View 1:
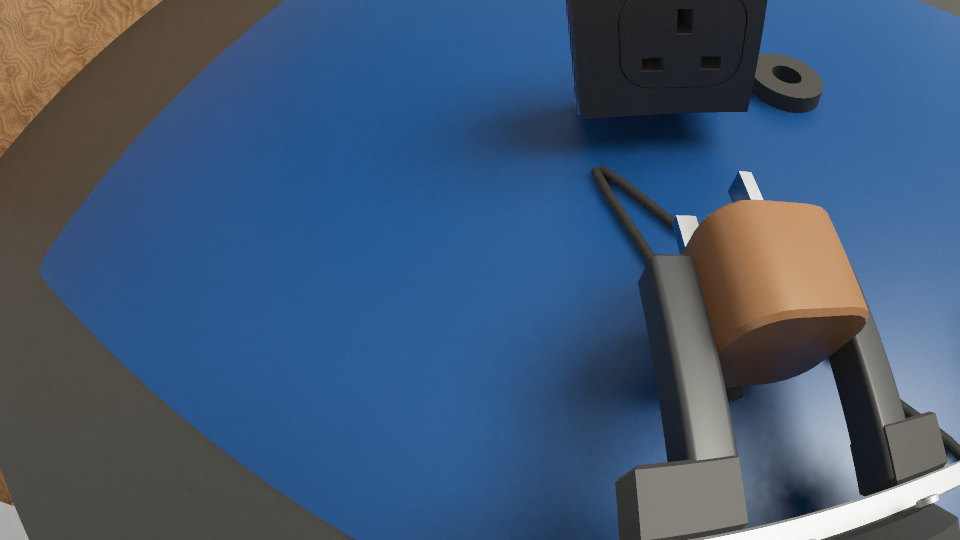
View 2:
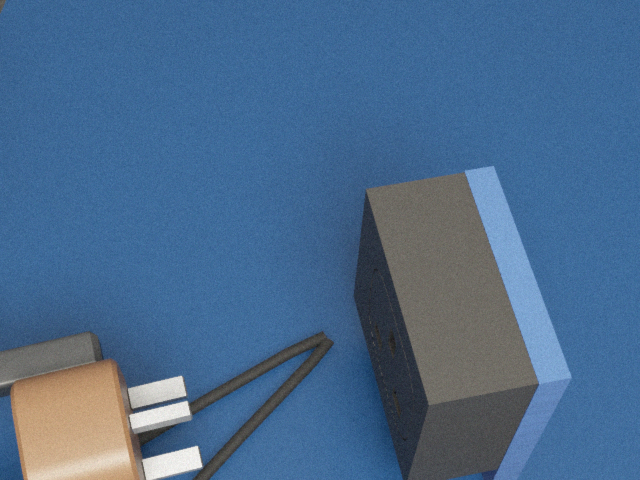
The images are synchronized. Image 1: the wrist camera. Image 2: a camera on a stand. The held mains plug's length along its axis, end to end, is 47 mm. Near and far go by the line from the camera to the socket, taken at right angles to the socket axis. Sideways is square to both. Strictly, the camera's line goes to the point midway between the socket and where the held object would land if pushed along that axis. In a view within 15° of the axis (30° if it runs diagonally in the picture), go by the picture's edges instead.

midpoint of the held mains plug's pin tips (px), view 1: [728, 198]
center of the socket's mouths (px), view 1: [683, 40]
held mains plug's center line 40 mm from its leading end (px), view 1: [771, 328]
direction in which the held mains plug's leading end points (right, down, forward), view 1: [0.01, -0.84, 0.55]
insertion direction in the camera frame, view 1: [0.05, -0.83, 0.55]
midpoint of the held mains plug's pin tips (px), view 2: [192, 415]
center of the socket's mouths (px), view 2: [389, 354]
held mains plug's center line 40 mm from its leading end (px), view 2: [56, 448]
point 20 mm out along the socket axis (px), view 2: [322, 367]
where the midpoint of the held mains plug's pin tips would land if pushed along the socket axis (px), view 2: [385, 378]
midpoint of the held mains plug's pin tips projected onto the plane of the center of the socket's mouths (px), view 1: [681, 78]
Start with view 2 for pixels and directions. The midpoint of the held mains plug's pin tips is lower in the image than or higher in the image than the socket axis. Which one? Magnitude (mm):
lower, 6.5 mm
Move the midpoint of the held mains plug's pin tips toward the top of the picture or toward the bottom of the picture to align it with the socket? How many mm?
up, 6.5 mm
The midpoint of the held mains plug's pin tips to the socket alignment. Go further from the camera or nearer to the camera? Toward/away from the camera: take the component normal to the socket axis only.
nearer
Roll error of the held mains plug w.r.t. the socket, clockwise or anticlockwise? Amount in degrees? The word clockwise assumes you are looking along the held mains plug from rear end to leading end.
clockwise, 11.5 degrees
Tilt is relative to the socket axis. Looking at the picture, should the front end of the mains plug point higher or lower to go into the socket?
lower
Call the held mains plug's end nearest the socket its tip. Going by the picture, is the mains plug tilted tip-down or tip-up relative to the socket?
tip-up
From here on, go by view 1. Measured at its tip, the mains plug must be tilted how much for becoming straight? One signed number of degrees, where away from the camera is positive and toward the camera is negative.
+2.2°
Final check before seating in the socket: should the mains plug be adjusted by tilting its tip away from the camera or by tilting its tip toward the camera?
It should be adjusted by tilting its tip 2.2° away from the camera.
